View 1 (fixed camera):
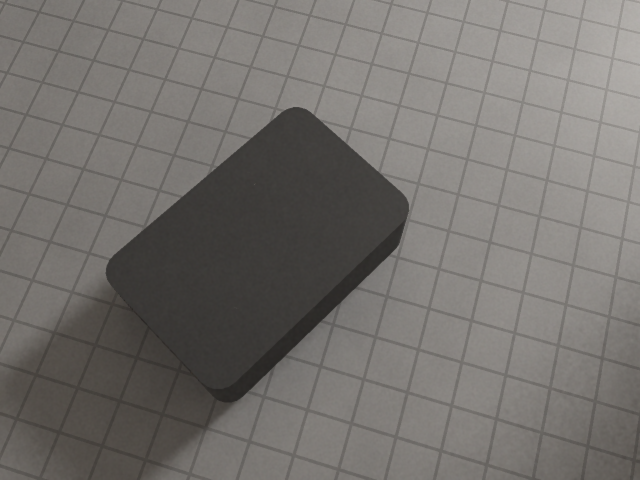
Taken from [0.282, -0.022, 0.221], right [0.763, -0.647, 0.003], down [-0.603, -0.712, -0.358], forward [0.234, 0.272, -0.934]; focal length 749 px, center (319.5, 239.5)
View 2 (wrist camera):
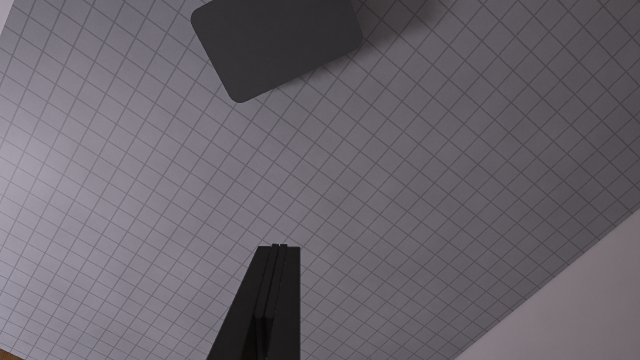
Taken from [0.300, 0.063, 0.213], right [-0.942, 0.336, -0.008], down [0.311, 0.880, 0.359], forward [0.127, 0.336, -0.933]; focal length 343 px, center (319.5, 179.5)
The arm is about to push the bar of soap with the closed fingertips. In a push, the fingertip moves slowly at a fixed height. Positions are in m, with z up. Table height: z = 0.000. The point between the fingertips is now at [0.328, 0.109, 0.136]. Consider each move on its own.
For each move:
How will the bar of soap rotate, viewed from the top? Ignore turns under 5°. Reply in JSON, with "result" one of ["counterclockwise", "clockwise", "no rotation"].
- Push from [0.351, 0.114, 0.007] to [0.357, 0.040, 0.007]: {"result": "clockwise"}
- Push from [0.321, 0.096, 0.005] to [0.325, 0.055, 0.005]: {"result": "clockwise"}
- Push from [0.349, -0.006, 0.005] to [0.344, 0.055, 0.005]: {"result": "counterclockwise"}
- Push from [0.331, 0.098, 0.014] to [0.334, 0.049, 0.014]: {"result": "clockwise"}
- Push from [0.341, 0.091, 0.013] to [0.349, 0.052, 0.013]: {"result": "clockwise"}
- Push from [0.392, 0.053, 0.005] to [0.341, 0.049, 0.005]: {"result": "no rotation"}
